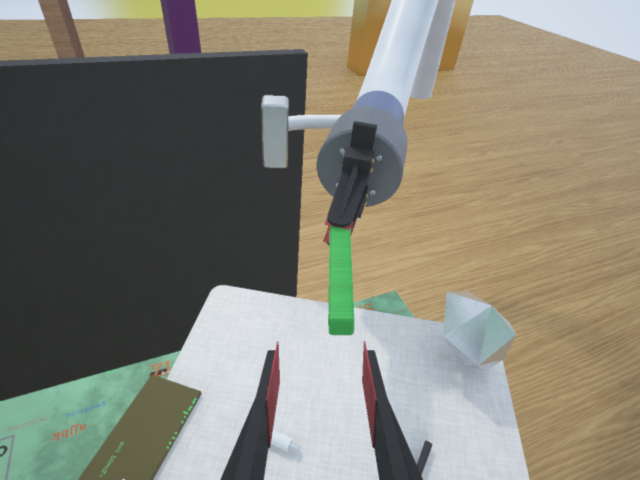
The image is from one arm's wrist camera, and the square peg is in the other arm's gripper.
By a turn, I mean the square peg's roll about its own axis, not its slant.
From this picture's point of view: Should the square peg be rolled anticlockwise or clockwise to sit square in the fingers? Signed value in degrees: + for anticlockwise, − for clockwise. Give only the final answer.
-6
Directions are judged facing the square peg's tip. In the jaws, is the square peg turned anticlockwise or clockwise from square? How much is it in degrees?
6 degrees anticlockwise
